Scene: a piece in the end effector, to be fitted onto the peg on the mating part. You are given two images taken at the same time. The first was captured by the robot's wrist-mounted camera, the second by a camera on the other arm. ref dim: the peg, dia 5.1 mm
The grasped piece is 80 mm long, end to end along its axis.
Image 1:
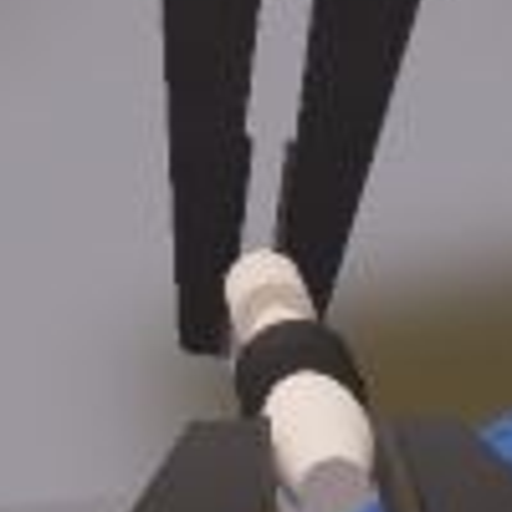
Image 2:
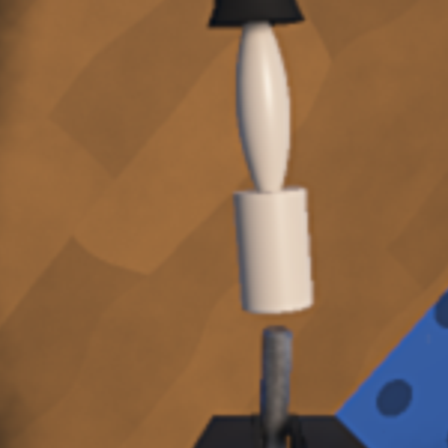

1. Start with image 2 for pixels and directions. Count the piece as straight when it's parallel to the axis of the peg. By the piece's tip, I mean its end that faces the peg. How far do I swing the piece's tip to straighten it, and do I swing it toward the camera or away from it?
7.4°, away from the camera
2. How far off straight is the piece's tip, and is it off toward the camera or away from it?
7.4°, toward the camera
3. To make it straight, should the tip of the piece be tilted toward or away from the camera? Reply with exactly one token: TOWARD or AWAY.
AWAY
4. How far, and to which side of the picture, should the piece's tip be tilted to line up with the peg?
5.9° to the left
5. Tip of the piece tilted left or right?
Right
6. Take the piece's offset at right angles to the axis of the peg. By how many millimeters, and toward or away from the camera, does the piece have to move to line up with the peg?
14.7 mm away from the camera.
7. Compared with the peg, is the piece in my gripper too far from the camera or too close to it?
It's too close to the camera.
